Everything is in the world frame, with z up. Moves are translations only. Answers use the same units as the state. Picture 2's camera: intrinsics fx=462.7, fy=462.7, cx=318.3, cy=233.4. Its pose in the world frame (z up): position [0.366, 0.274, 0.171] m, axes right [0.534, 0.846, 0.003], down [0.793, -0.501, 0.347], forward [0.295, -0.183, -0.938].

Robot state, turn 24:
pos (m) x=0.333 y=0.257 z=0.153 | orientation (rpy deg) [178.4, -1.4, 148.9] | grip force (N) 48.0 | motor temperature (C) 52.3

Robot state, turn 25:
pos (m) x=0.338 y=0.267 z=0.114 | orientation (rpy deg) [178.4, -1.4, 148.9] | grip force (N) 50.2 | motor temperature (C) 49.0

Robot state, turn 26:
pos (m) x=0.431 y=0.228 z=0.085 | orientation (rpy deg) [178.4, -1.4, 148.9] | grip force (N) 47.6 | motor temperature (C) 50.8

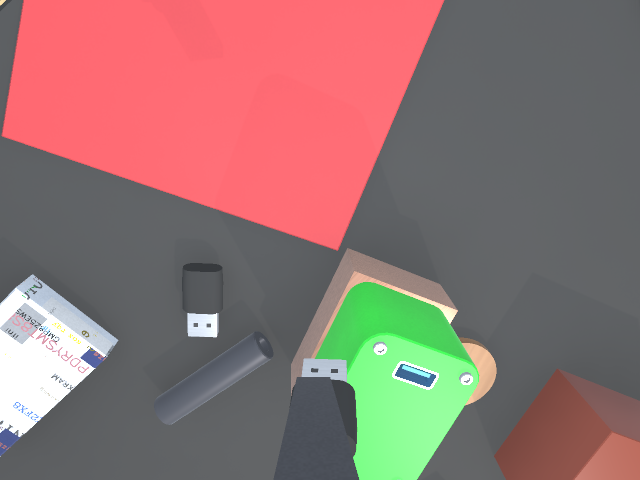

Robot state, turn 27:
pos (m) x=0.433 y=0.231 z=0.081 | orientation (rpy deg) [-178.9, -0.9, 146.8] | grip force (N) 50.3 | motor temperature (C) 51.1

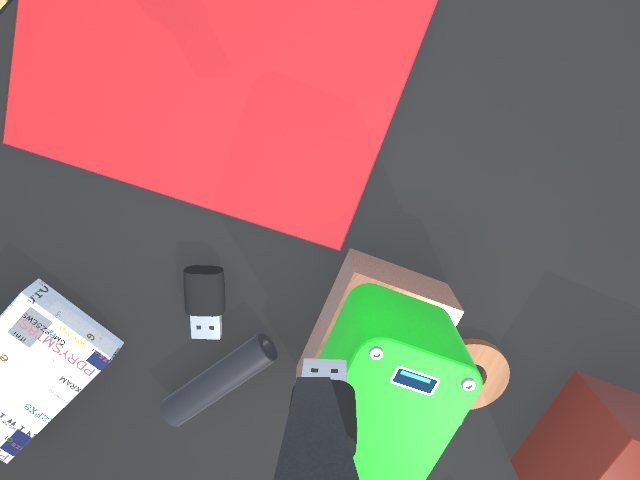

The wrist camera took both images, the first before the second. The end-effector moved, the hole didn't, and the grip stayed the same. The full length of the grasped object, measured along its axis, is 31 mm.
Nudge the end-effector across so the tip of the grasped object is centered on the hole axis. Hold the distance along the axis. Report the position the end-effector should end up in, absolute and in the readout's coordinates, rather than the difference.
x=0.455 y=0.249 z=0.081
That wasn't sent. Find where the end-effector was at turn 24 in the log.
x=0.333 y=0.257 z=0.153
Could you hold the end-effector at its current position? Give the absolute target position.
x=0.433 y=0.231 z=0.081
